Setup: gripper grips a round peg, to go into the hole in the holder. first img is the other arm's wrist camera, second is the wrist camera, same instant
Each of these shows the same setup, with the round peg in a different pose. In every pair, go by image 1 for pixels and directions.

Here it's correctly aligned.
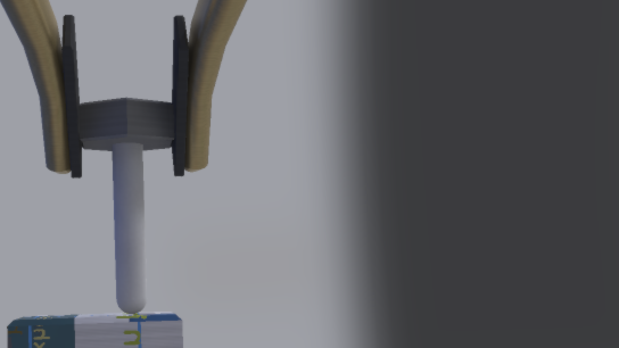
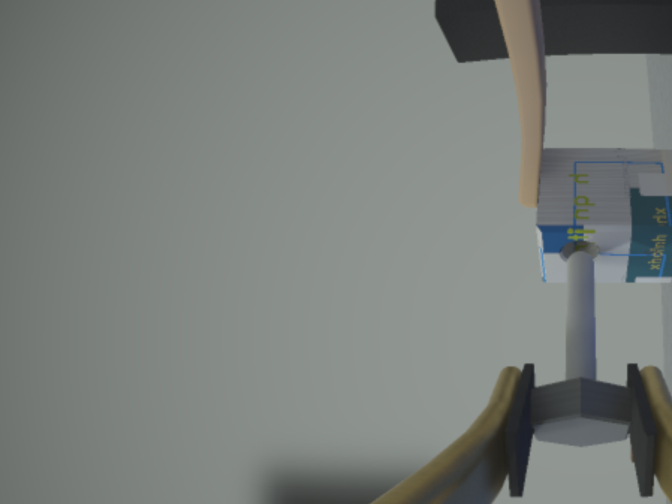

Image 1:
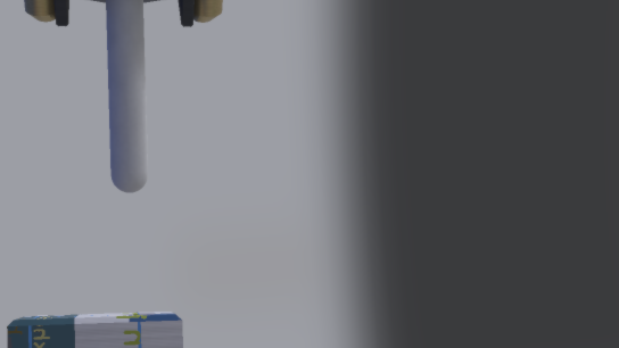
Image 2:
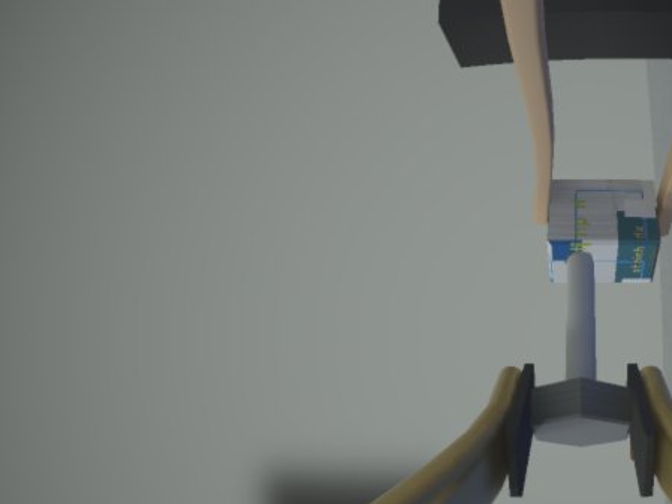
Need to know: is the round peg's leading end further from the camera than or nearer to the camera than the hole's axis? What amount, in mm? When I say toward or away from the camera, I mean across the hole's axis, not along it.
Nearer, 32.0 mm
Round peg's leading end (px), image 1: x=130, y=192
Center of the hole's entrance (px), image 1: x=132, y=314
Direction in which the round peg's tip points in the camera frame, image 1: [0.03, 1.00, -0.01]
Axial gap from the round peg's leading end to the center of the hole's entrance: 20.8 mm
